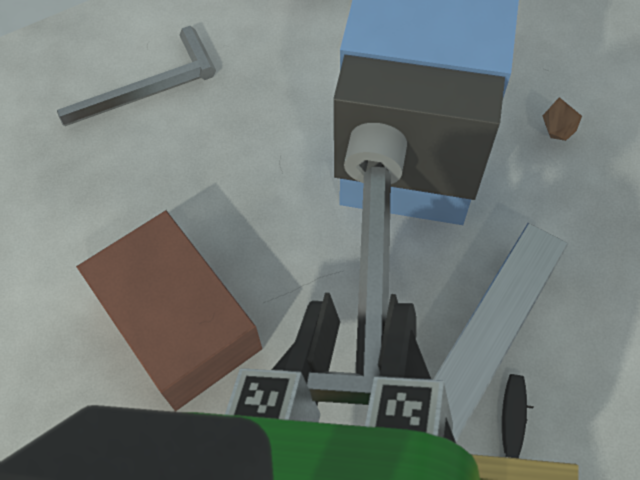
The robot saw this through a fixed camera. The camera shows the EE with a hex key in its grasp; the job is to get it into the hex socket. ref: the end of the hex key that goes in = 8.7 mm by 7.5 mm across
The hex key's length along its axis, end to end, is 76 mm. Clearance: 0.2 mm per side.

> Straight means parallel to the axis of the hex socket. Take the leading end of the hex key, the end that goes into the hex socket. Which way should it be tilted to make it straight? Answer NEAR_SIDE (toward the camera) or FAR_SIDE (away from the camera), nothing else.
NEAR_SIDE

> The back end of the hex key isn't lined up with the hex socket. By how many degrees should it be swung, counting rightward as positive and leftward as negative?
-8°

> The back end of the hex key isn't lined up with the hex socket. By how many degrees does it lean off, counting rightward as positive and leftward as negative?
+8°

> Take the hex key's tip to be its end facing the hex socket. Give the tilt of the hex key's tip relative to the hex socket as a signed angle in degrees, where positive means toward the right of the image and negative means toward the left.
-8°

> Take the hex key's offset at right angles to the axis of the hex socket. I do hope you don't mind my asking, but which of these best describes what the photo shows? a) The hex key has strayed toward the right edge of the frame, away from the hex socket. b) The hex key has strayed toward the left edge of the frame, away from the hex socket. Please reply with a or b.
a
